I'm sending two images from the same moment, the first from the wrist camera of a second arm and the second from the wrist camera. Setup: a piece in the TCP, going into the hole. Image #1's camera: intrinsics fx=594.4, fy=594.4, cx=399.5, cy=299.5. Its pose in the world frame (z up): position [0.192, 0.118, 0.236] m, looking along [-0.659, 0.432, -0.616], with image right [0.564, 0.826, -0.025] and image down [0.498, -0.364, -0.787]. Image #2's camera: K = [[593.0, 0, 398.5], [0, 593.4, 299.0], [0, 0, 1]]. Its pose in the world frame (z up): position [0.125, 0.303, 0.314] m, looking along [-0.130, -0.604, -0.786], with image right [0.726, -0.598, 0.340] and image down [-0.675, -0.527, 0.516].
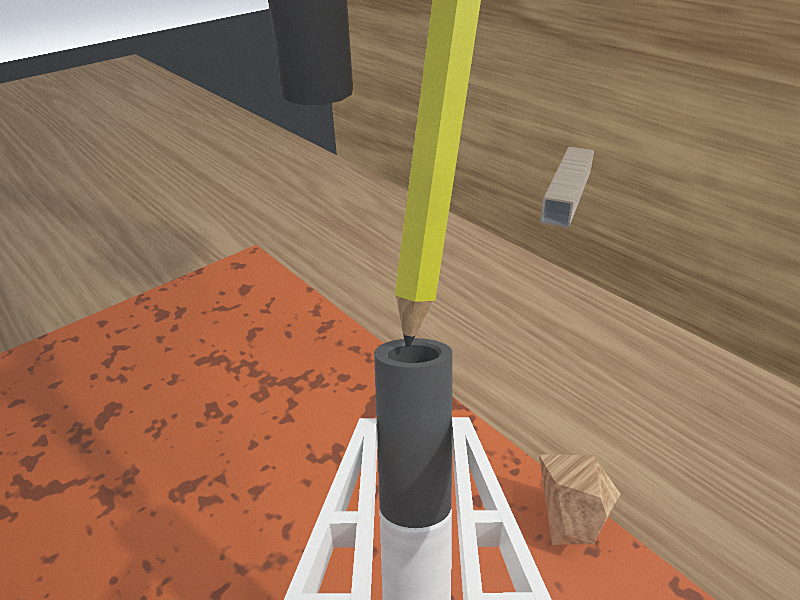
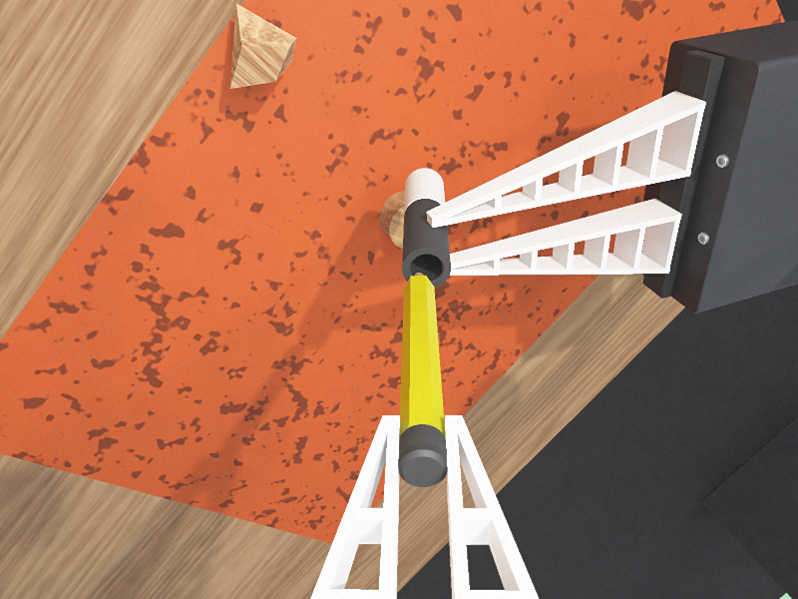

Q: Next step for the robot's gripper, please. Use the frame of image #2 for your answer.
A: Tilt the piece's tail end 8° to the far side, pivoting on its leading end. Move the piece 2.8 mm right and 1.4 mm to the near side. Then slide it straight in.
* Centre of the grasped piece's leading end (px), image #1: [407, 346]
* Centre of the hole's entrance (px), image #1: [413, 351]
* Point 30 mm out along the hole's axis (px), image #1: [411, 218]
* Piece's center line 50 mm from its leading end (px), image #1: [439, 120]
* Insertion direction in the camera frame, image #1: [0.02, 0.96, 0.29]
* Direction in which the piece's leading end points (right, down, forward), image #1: [-0.13, 0.95, 0.30]
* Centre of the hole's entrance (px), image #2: [426, 269]
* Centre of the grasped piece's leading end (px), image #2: [418, 272]
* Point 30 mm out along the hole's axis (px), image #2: [427, 319]
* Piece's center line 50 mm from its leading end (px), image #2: [420, 344]
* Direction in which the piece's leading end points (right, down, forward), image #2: [0.02, -0.45, 0.89]
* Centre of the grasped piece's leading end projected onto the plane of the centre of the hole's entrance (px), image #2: [418, 272]
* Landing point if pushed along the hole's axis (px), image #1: [407, 347]
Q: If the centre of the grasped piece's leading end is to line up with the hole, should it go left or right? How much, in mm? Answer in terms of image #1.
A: Right, 1.2 mm
